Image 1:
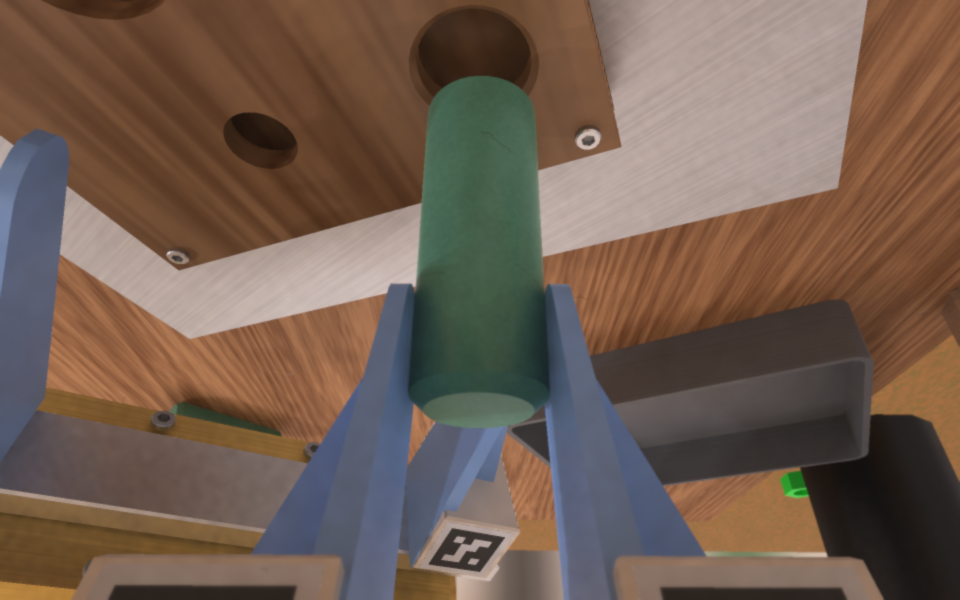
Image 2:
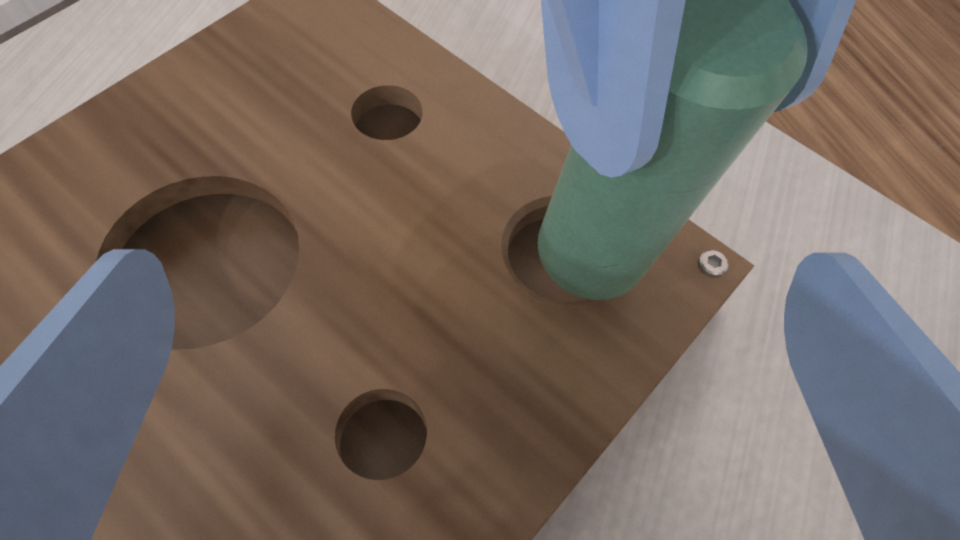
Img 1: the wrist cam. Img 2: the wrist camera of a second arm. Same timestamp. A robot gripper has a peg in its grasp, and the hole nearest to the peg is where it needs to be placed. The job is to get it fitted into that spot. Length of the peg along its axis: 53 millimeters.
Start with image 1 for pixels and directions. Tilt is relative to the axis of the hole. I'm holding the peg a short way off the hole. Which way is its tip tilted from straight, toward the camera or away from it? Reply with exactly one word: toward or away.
toward

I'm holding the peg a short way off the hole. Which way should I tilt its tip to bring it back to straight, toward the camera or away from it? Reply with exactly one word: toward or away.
away

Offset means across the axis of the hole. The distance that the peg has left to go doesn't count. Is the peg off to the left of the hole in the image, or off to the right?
It's off to the right.

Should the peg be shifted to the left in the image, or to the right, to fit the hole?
It should be shifted to the left.

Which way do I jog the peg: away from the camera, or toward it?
toward

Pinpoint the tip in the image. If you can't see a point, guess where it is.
[481, 111]

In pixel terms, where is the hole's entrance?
[473, 68]

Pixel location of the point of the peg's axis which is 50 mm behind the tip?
[479, 389]

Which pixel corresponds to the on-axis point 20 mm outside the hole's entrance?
[472, 148]

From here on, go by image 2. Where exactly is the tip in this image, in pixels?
[590, 252]

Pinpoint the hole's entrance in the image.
[564, 248]

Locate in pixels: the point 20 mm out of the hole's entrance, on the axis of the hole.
[584, 179]

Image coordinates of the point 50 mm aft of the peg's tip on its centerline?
[710, 37]

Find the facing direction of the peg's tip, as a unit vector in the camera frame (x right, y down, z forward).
[-0.08, 0.39, 0.92]

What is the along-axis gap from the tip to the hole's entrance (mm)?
5 mm

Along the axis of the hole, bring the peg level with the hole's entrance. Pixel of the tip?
[585, 266]

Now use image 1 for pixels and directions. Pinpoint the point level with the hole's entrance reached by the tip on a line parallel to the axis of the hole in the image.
[481, 92]

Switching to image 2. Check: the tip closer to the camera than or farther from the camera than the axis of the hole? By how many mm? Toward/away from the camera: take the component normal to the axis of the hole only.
Closer, 2 mm
